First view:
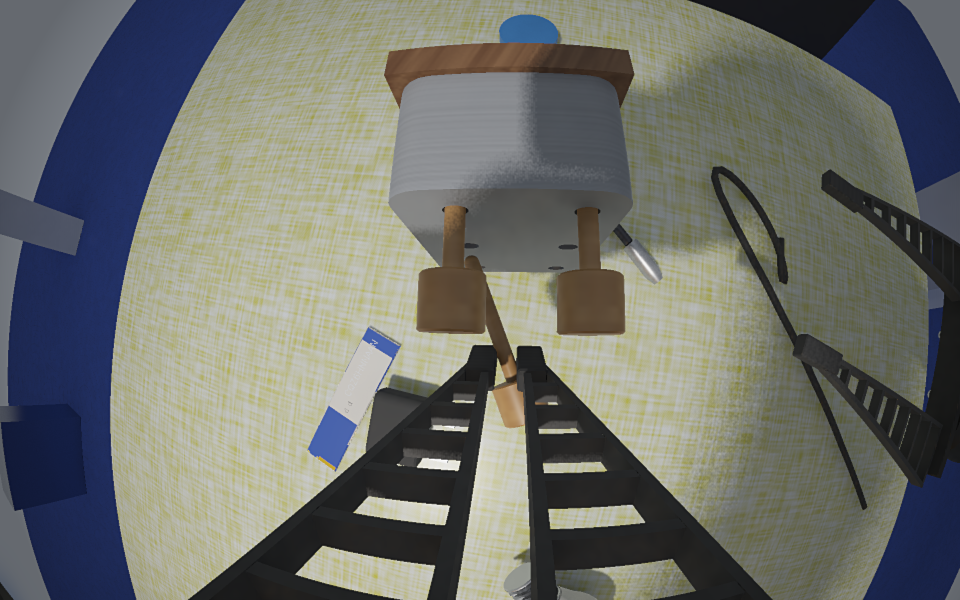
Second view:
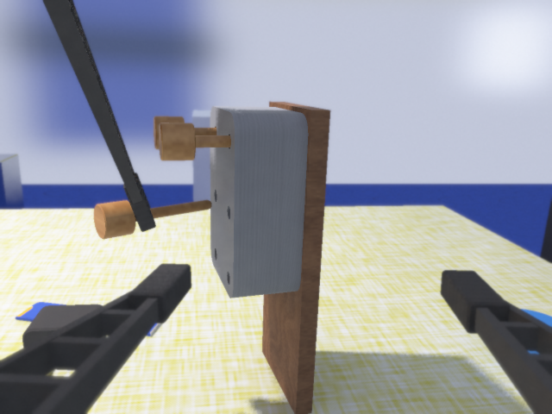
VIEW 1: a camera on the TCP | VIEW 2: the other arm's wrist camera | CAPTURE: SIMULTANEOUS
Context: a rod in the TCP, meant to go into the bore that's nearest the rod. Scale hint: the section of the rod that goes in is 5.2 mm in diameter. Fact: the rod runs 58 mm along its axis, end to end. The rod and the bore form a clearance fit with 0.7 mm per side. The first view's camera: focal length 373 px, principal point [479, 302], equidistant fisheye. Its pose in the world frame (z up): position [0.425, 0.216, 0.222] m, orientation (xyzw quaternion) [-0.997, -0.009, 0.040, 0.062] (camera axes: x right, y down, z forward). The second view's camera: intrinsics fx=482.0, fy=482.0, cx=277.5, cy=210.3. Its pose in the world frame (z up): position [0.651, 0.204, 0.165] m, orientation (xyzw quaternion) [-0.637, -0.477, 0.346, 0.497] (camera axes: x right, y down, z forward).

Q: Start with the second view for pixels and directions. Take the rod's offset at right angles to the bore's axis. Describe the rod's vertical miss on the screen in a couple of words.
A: Too far down

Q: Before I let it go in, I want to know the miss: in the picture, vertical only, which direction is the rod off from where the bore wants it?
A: Down

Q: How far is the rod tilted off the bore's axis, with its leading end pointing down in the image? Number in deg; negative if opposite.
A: -5.4

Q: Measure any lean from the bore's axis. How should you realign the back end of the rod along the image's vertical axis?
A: Tilt it up

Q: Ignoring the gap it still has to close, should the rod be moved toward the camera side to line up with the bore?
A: Yes

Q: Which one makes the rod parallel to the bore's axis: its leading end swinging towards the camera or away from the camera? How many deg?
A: 20.3° towards
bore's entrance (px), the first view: [469, 245]
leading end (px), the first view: [469, 256]
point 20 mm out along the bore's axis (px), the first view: [467, 306]
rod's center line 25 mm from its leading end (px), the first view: [494, 326]
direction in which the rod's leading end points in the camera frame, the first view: [-0.34, -0.93, 0.14]
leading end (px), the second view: [211, 204]
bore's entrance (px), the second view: [215, 195]
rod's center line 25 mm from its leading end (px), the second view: [166, 211]
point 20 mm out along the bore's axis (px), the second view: [176, 197]
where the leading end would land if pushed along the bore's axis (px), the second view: [215, 203]
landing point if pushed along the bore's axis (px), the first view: [469, 249]
